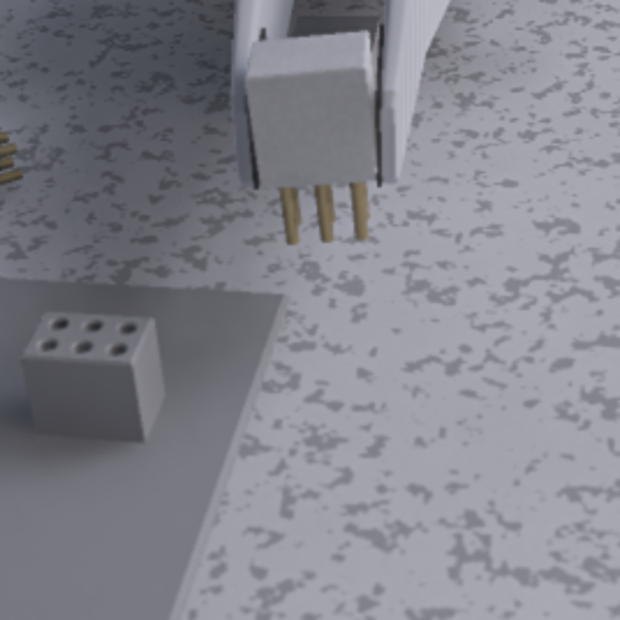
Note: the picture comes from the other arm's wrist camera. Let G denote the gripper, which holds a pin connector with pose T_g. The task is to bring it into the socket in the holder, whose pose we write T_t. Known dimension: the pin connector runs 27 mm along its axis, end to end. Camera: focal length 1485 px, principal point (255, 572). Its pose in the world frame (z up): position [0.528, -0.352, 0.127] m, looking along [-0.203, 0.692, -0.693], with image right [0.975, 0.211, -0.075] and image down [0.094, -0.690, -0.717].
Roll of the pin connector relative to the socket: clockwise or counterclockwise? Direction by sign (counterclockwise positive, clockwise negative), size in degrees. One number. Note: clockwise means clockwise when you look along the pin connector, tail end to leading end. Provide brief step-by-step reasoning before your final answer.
Across its leading end, its midline runs from (289, 233) to (367, 227)
Matched to the socket, that would run from (290, 230) to (366, 229)
So it's rolled about 7° counterclockwise
Answer: +7
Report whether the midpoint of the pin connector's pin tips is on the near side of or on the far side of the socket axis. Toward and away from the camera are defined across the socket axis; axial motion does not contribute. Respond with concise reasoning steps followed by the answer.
Leading end at (328, 230), socket at (87, 336)
Gap along the axis ≈ 2.2 mm
Pushed straight in, it lands at (328, 243)
Its miss has a component of 65.6 px to the far side
Scale that way ≈ 3.82 px/mm
Offset = 65.6 / 3.82 = 17.2 mm
Answer: Far side
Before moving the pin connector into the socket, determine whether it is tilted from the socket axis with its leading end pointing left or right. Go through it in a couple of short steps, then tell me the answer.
Leading end at (328, 230)
20 mm back along its center line: (313, 104)
If it were straight, that would be at (322, 103)
The difference has a component of 8.9 px left
At about 7.2 px/mm, that's 8.9 / 7.2 = 1.2 mm
Its tail end leans asin(1.2 / 20) = 3° that way, so its leading end points right
Answer: Right
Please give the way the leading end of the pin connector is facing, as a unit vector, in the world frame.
[0.06, 0.01, -1.00]
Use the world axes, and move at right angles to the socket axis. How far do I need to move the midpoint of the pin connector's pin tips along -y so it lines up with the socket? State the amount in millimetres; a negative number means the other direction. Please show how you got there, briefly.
Move right ≈ -36.2 mm, along [0.96, 0.29, 0.00]
Move to the far side ≈ -17.2 mm, along [-0.29, 0.96, 0.00]
y: -36.2 × 0.29 + -17.2 × 0.96 = -27.0 mm
Answer: +27.0
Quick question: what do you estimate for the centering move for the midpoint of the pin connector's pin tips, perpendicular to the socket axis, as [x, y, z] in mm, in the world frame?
[-29.6, -27.0, 0.0]
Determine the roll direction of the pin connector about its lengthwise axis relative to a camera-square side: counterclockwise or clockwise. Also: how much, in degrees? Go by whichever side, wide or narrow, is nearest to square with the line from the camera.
Clockwise, 7°
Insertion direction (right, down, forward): [0.08, 0.72, 0.69]
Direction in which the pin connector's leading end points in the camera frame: [0.14, 0.71, 0.69]
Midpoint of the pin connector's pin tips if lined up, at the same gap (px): (84, 323)
